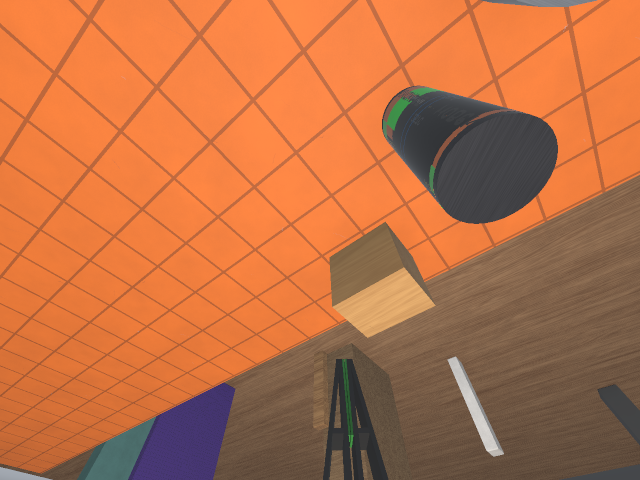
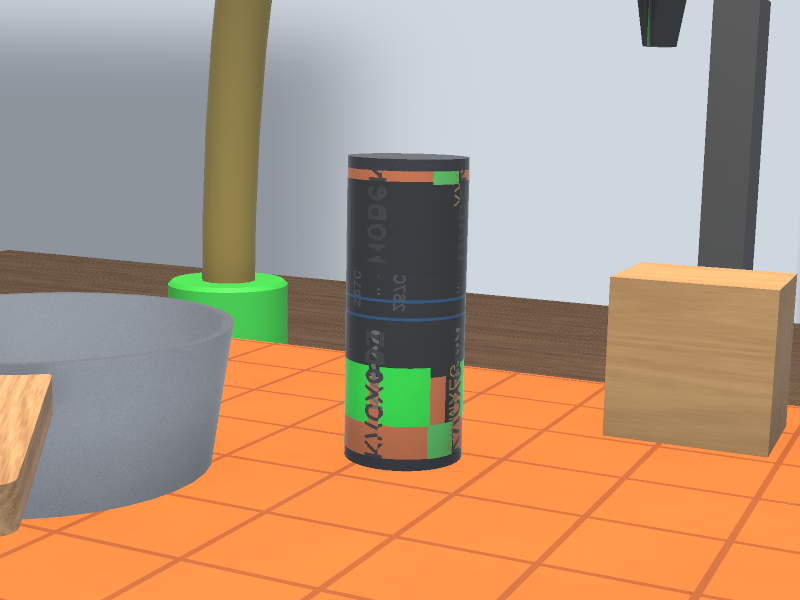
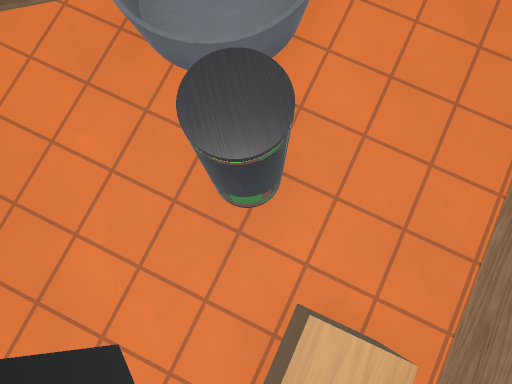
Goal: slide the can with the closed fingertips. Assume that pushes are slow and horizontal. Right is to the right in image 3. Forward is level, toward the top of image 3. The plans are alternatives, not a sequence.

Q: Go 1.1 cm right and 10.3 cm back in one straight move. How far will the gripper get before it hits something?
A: All the way

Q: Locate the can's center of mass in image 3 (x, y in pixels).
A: [243, 147]

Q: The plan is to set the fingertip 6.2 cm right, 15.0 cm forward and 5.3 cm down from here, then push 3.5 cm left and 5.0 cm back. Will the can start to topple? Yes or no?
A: Yes
